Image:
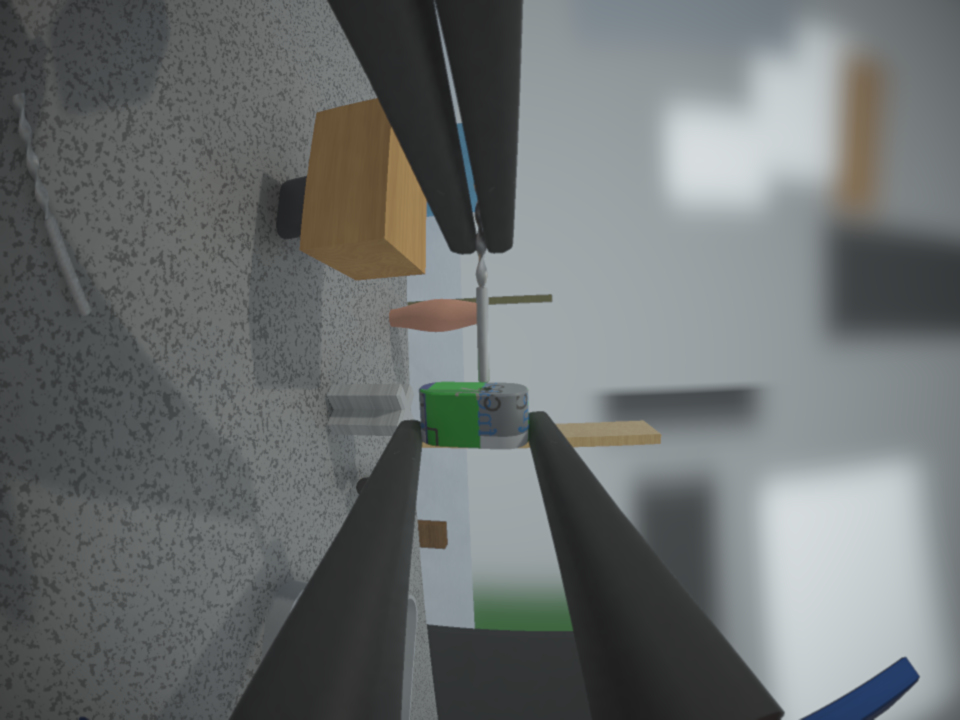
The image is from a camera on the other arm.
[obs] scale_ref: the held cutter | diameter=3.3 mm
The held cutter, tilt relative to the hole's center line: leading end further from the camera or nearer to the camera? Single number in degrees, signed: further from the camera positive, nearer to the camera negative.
0
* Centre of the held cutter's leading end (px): (483, 381)
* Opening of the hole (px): (484, 388)
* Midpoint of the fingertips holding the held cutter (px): (482, 245)
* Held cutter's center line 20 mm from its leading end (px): (482, 309)
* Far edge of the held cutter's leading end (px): (483, 380)
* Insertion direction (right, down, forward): [0.02, 0.98, 0.18]
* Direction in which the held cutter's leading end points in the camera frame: [0.02, 0.98, 0.18]
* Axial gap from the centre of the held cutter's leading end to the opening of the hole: 2.8 mm
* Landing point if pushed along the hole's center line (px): (484, 391)
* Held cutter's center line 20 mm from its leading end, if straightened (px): (482, 309)
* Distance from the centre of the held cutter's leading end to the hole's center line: 3.0 mm
